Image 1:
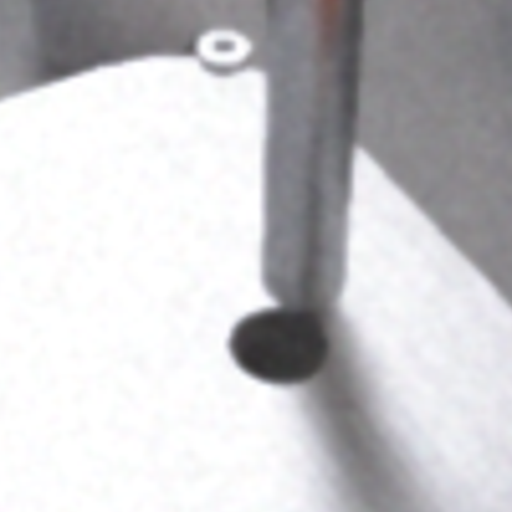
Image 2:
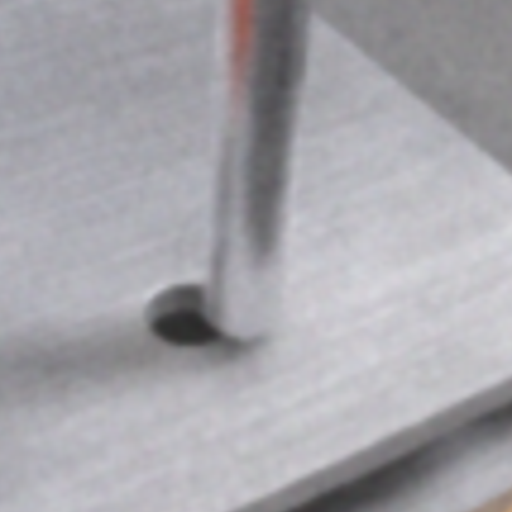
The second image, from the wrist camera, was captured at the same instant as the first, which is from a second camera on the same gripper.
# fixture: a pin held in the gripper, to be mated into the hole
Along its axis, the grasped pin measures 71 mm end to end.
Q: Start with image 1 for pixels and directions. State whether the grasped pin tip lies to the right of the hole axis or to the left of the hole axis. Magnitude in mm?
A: Right, 2.1 mm

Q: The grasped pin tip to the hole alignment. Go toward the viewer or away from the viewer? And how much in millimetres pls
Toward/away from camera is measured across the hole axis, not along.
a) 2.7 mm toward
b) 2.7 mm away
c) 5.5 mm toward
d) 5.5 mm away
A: c

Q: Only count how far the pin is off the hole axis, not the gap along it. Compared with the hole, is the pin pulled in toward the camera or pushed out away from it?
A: Pushed out
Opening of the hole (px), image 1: [277, 345]
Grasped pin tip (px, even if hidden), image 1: [302, 281]
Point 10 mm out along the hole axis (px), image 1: [280, 266]
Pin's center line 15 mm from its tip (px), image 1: [308, 160]
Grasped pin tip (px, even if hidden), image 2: [243, 311]
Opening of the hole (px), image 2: [188, 312]
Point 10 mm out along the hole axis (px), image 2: [191, 238]
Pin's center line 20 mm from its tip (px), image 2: [254, 155]
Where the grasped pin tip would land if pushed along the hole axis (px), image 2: [242, 330]
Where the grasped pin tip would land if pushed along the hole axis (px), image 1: [301, 302]
